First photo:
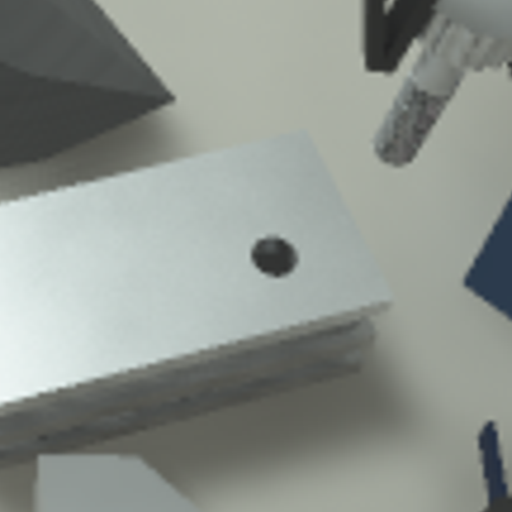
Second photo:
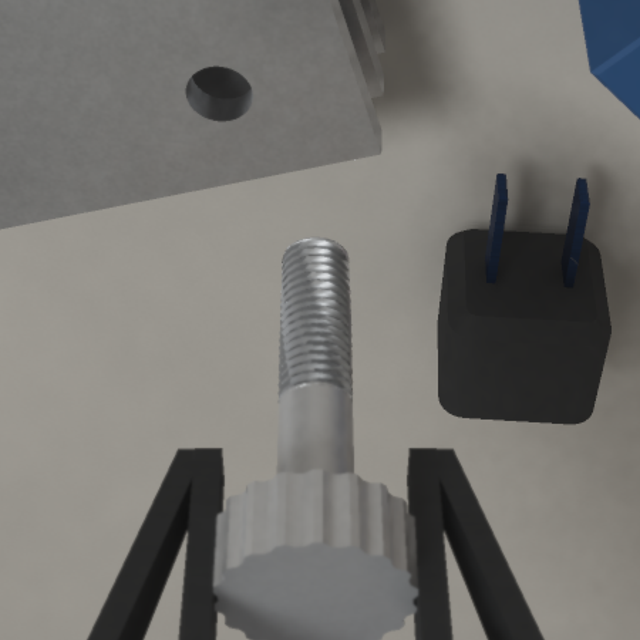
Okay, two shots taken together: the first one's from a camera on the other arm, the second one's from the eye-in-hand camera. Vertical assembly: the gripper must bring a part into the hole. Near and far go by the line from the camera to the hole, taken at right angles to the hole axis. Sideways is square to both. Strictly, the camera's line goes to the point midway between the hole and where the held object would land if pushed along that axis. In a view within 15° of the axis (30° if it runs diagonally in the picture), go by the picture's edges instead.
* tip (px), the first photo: [393, 148]
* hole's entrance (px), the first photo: [274, 256]
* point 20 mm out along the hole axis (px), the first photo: [294, 199]
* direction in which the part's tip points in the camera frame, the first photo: [-0.04, 0.48, 0.88]
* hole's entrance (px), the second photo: [219, 94]
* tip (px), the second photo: [315, 259]
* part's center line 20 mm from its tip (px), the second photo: [315, 395]
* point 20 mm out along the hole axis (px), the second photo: [201, 188]
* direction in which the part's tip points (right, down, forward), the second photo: [0.00, -0.69, 0.72]
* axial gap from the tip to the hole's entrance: 34 mm
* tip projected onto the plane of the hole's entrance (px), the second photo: [330, 89]
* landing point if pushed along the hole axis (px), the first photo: [350, 250]
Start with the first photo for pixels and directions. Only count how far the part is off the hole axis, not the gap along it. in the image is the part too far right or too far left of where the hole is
too far right
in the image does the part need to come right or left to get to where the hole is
left
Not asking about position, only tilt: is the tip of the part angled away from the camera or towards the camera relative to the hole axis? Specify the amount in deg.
1° away
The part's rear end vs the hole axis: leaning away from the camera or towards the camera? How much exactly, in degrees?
1° towards
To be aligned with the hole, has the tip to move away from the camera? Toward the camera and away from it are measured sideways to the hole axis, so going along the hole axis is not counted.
no
